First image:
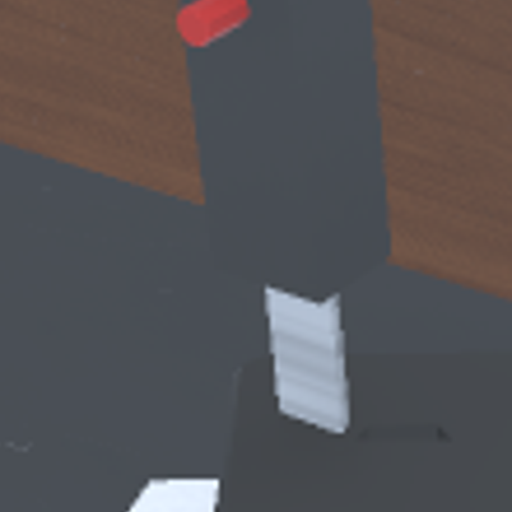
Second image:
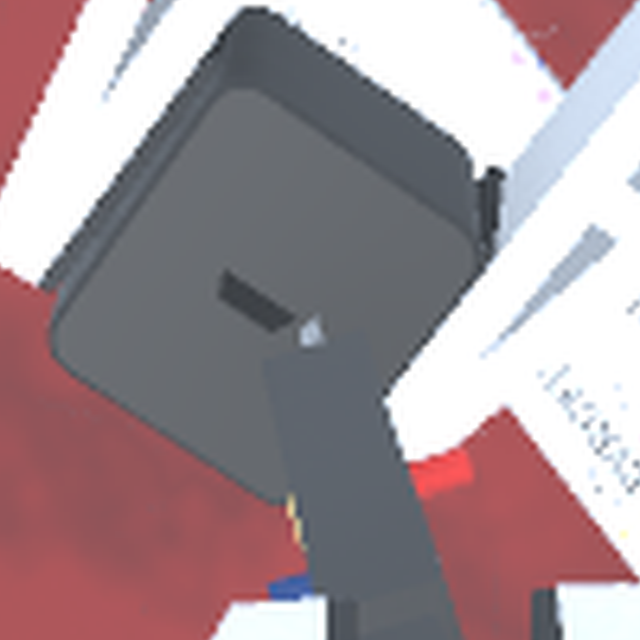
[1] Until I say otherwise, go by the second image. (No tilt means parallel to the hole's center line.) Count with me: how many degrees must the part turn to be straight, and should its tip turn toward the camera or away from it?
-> 1.9 degrees, toward the camera.

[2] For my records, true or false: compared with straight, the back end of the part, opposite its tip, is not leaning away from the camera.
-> True

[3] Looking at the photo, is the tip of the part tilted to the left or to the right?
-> To the left.

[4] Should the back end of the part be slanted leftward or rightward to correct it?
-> It should be slanted leftward.

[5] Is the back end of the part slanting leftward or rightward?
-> It slants rightward.

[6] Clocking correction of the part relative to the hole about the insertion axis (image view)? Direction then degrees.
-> CCW 38.5 deg

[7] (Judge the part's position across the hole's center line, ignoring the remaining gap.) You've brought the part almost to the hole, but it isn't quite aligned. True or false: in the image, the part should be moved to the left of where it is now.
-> True

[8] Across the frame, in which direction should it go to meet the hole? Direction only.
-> left

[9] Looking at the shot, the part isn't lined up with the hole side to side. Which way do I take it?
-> Left

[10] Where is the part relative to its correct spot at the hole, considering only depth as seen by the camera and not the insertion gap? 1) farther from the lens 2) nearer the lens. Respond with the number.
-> 1
